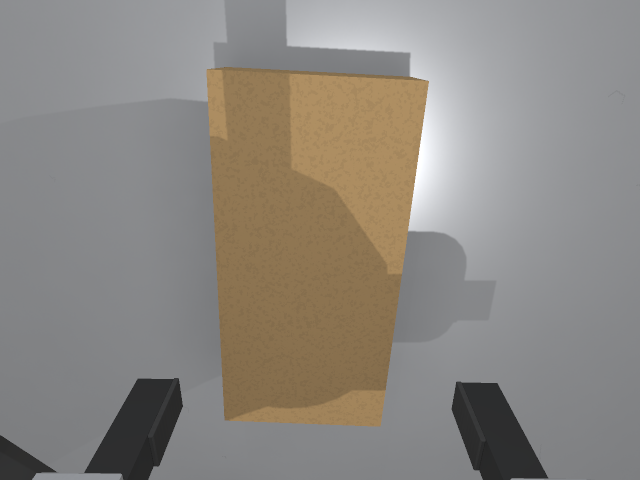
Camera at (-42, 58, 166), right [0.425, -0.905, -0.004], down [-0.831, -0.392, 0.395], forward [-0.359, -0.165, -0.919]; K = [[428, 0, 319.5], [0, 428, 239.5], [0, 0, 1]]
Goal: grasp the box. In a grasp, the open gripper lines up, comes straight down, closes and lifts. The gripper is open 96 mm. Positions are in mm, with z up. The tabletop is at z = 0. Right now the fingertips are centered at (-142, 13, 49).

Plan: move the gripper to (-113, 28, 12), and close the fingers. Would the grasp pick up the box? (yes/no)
yes
